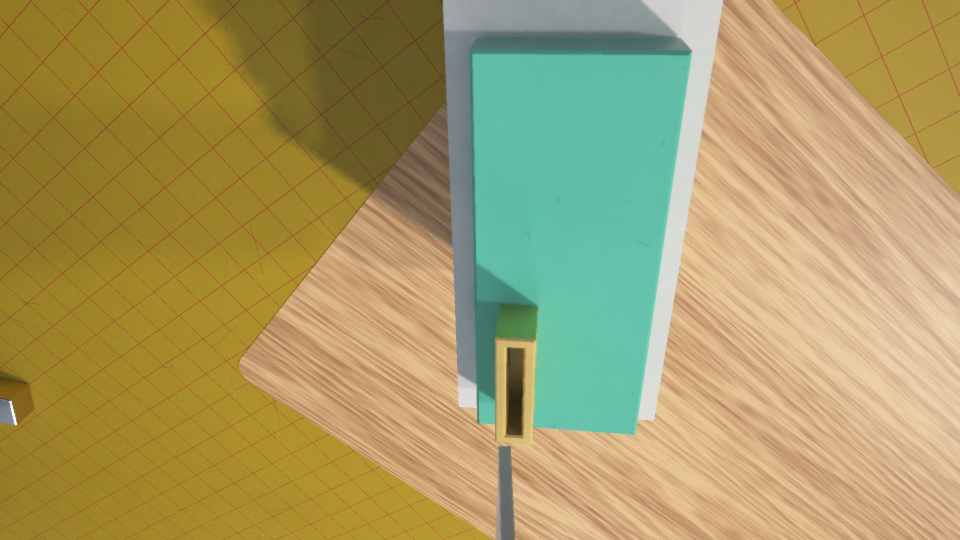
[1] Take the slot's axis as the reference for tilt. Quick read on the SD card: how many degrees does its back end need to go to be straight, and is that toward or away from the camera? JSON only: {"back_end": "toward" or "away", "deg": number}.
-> {"back_end": "toward", "deg": 3}
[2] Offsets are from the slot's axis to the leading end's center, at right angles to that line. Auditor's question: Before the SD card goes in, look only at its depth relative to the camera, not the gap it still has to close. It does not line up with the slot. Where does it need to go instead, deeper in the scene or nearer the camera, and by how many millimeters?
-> Deeper in the scene, 4.0 mm
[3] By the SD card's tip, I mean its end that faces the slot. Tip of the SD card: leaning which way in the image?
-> Left
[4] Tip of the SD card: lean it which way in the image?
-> Right
